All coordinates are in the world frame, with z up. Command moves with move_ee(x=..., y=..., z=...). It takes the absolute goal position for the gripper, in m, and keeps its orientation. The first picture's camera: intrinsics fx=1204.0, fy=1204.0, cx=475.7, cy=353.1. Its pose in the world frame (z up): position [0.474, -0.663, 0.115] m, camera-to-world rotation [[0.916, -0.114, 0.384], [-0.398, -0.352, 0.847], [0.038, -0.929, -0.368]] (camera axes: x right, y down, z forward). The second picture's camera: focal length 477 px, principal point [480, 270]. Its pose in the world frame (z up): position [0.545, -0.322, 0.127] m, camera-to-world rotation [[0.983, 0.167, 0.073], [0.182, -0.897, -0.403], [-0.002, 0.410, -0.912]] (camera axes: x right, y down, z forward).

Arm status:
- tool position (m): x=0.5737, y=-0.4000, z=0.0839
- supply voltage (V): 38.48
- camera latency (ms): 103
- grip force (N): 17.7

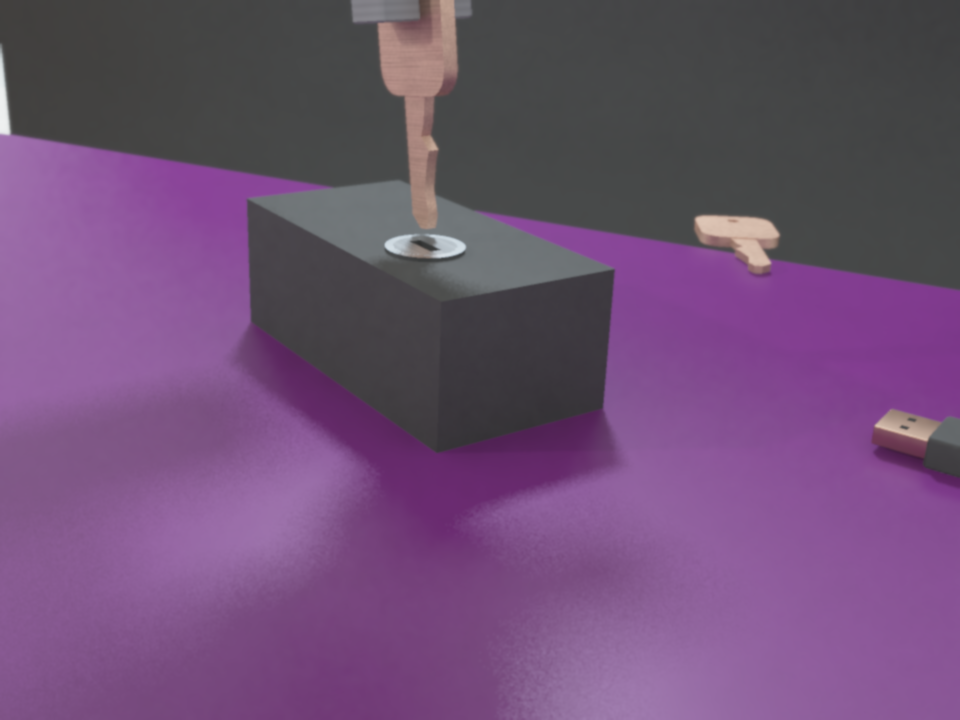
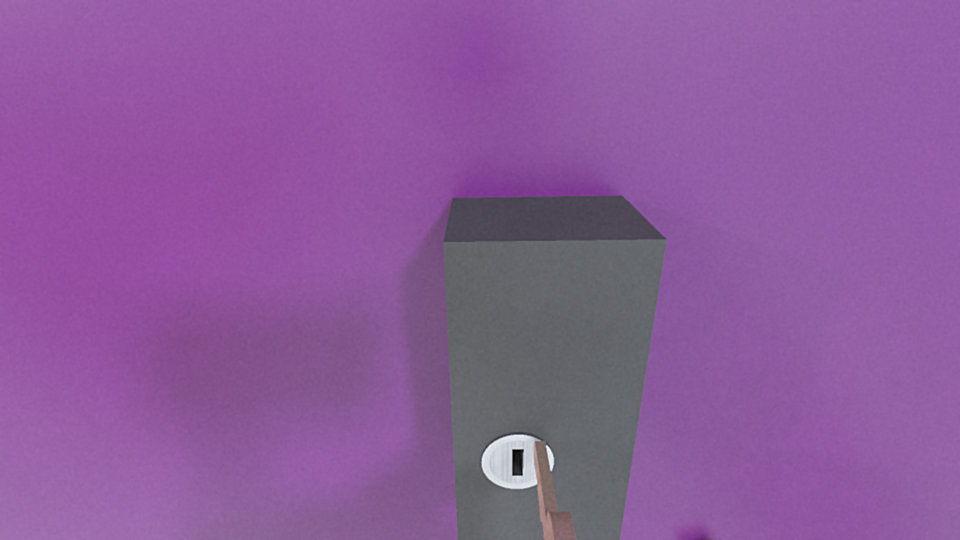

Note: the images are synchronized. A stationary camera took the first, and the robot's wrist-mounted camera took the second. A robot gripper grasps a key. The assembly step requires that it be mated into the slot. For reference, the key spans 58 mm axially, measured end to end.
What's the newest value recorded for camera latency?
103 ms
